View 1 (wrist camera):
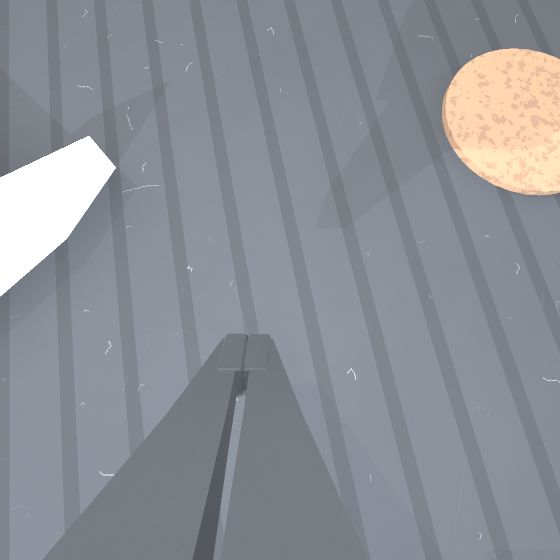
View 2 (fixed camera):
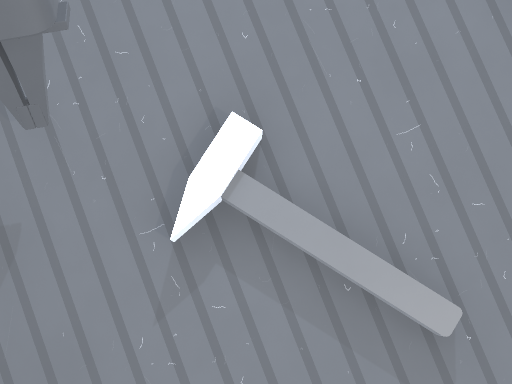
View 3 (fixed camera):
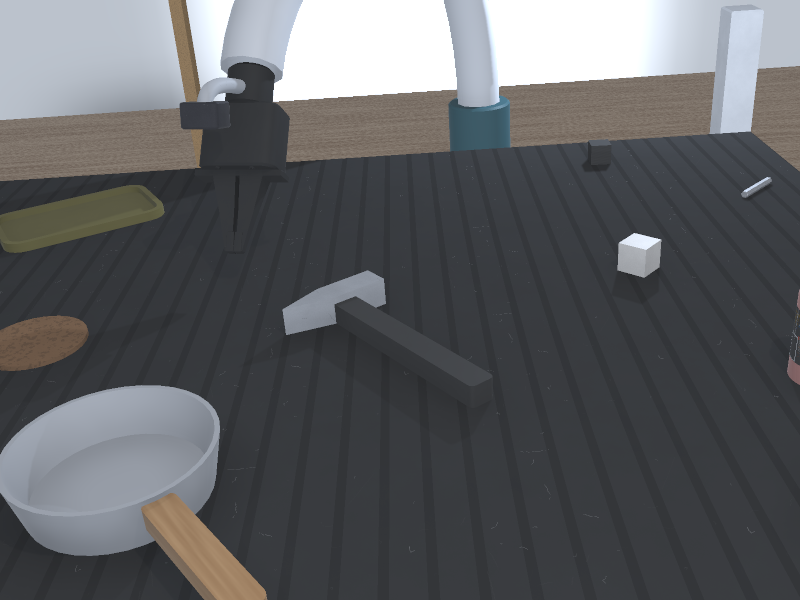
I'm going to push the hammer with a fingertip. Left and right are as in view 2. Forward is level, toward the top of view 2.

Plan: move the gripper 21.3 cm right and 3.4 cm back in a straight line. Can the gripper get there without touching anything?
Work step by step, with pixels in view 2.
Path of the gripper's tip: [37, 123] to [356, 173]
Height above the table: 3.4 cm to 3.4 cm
Nothing is in the way.
Answer: Yes
